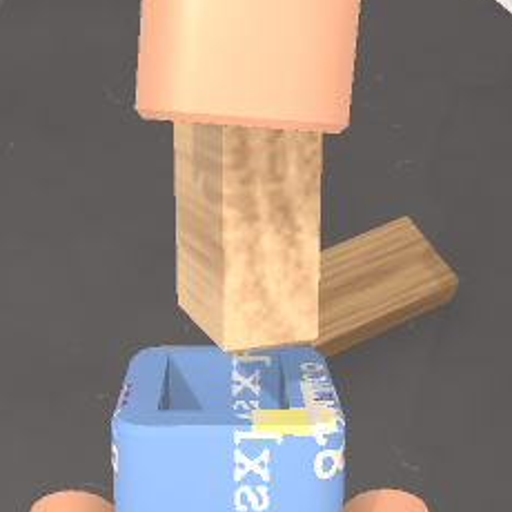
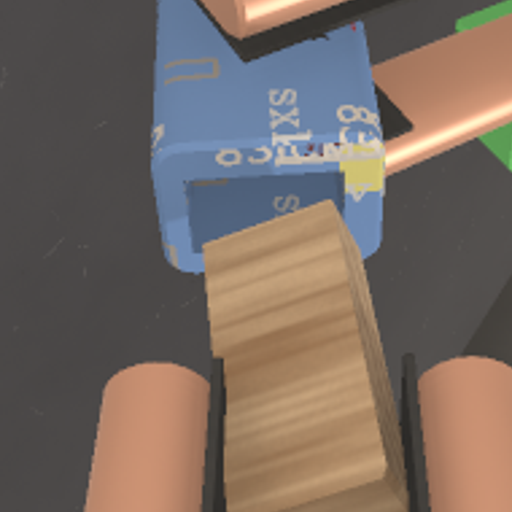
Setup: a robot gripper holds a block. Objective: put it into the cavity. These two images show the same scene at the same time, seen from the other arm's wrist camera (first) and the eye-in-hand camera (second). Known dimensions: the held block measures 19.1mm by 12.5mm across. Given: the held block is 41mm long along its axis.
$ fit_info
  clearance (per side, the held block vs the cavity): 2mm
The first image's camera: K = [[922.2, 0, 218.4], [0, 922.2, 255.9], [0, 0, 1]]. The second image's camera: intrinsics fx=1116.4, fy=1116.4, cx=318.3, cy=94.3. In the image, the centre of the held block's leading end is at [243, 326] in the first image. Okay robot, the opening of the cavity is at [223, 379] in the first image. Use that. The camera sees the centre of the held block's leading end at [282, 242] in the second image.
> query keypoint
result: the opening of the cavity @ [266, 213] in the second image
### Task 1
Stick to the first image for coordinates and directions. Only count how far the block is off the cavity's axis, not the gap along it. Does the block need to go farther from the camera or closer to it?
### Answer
Farther from the camera, by 1.9 mm.
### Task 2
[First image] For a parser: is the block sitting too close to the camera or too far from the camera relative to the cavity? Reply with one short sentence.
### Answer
It is too close to the camera.
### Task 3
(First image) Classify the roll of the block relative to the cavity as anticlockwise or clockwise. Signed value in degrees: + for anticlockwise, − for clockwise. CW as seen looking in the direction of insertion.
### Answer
19.9
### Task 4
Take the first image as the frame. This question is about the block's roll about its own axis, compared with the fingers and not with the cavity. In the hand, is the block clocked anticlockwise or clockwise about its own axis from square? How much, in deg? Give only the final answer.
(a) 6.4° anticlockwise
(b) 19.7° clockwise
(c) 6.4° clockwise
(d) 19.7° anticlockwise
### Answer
d
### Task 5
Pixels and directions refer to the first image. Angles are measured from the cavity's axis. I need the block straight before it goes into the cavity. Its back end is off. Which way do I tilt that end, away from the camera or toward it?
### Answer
Away from the camera.
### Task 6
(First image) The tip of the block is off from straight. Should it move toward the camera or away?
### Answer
toward
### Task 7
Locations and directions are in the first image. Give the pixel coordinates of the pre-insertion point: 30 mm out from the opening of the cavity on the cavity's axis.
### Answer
[222, 160]
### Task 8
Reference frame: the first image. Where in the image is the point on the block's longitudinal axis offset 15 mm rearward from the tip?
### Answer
[243, 216]
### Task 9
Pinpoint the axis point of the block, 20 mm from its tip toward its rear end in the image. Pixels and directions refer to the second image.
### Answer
[301, 362]
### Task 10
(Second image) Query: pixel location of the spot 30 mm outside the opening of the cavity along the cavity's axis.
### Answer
[277, 389]
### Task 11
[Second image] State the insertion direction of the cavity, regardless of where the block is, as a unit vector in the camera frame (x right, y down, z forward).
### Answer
[-0.08, -0.68, 0.73]
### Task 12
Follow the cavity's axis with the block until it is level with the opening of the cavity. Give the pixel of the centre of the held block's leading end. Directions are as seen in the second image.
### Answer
[278, 200]
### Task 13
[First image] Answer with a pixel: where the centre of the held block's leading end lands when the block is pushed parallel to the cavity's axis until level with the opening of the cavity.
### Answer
[244, 383]
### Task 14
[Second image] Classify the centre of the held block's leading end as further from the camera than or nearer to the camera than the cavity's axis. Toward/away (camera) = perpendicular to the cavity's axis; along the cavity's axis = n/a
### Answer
nearer
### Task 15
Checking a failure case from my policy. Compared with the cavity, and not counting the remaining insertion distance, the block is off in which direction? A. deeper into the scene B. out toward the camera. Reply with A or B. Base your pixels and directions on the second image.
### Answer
B
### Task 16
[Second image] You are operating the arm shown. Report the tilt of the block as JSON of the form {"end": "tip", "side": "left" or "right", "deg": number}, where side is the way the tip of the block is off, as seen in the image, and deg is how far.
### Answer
{"end": "tip", "side": "left", "deg": 3.8}
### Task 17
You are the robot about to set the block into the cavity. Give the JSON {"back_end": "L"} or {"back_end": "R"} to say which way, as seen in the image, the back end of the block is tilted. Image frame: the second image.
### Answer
{"back_end": "R"}
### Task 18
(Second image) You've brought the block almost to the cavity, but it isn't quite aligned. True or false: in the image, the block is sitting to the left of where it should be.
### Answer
False
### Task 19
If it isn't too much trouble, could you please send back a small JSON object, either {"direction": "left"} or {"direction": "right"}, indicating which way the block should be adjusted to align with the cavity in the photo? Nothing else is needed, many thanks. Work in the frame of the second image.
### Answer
{"direction": "left"}
